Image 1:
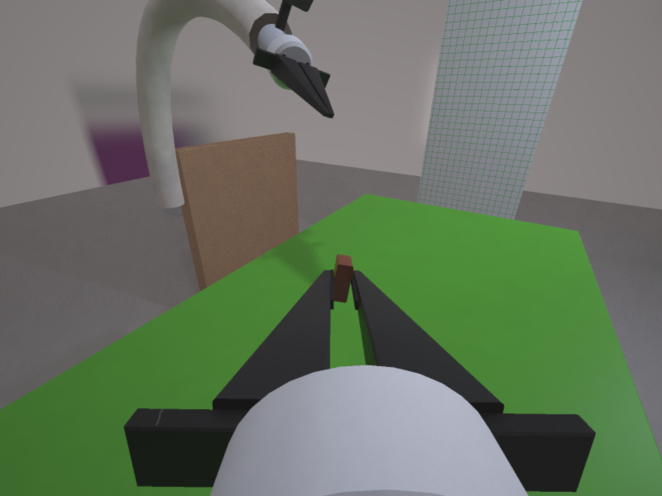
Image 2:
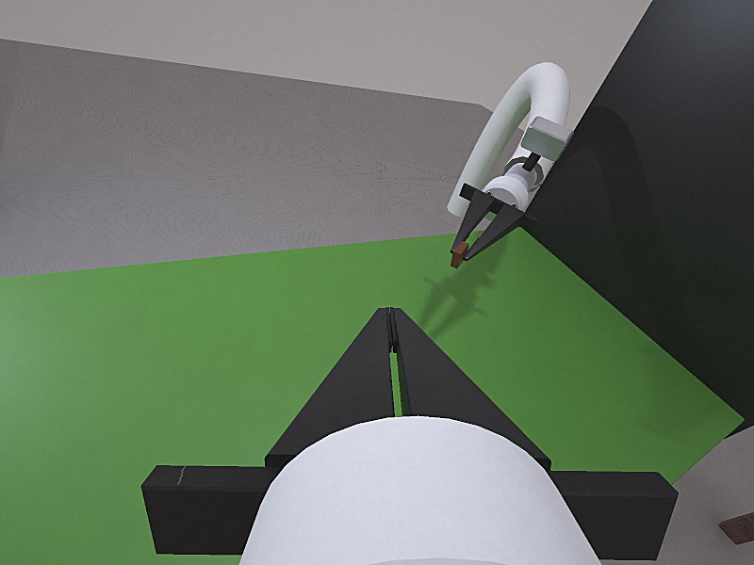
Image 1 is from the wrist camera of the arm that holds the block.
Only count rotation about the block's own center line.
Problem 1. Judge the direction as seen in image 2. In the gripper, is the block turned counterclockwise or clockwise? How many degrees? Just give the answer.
9° counterclockwise
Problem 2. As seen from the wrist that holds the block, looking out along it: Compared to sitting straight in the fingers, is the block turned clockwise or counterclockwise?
clockwise
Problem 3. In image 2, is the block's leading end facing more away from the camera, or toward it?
toward
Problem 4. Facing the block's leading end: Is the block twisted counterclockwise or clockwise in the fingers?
counterclockwise
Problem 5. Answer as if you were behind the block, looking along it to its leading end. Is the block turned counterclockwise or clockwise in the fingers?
clockwise
